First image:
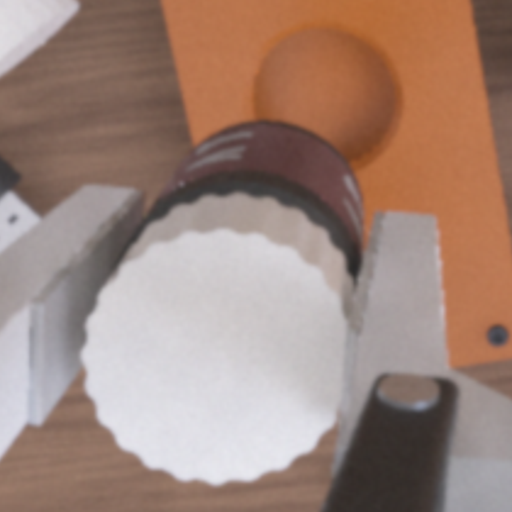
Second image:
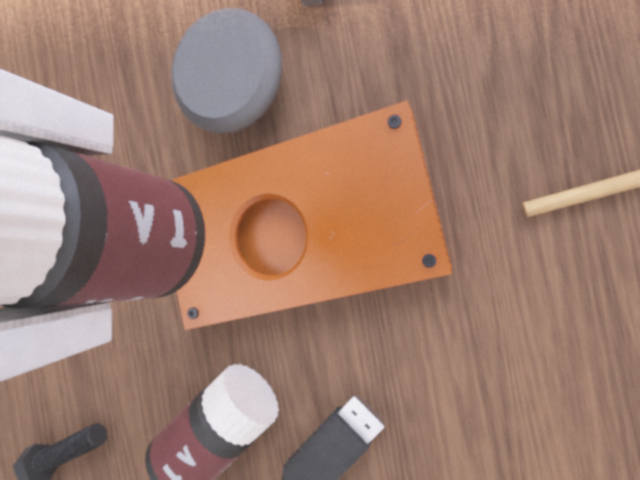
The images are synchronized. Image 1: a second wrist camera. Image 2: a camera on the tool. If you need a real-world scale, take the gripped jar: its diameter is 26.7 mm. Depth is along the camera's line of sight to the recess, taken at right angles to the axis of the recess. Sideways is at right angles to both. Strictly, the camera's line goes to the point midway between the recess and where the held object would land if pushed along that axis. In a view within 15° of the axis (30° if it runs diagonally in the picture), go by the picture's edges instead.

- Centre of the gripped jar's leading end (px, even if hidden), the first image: (266, 211)
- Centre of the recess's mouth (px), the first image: (322, 100)
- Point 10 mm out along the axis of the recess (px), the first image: (315, 113)
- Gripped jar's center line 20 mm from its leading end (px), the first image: (251, 261)
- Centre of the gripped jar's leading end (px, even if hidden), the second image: (161, 238)
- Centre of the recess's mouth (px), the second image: (267, 237)
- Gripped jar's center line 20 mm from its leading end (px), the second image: (87, 230)
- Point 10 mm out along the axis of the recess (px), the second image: (254, 237)
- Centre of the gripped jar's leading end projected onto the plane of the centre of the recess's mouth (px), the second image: (270, 237)
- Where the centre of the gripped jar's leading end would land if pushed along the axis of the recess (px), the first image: (322, 107)
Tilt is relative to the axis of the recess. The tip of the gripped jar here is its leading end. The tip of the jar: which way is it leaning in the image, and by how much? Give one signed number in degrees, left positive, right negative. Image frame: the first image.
3°
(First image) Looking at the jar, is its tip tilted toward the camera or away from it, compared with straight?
away
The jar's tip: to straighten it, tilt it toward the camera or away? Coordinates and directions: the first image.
Toward, by 4°.
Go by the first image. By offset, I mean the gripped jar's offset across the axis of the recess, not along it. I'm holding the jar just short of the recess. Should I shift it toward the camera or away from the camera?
I should shift it toward the camera.
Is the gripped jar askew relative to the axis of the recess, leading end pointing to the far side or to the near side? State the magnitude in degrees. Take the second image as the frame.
3° to the near side
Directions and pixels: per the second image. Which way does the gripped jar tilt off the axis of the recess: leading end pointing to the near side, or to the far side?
Near side
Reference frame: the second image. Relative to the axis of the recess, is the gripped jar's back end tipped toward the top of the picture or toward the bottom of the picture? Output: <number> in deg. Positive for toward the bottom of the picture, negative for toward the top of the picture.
-5
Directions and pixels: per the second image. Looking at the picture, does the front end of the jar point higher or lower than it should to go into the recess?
lower
